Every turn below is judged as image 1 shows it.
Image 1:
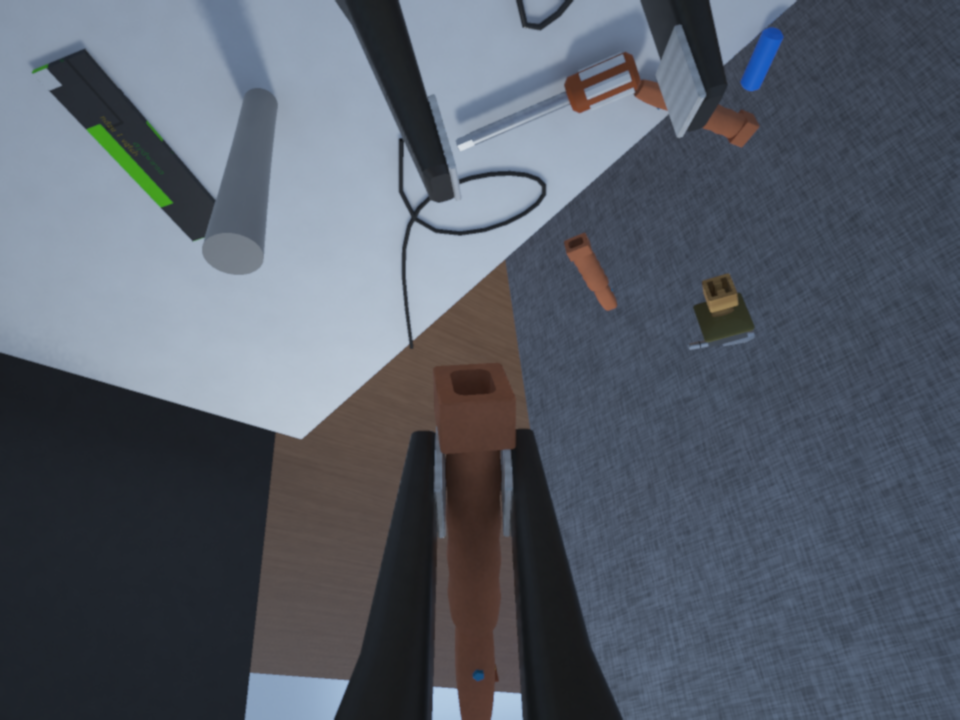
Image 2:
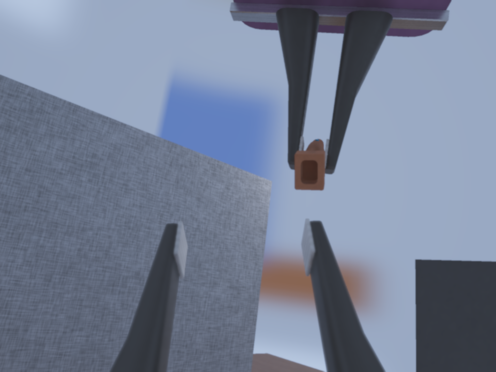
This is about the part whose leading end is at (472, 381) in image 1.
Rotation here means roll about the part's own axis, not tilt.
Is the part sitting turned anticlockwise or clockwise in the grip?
Anticlockwise

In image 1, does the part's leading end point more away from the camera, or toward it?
Toward

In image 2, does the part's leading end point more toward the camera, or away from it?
Toward
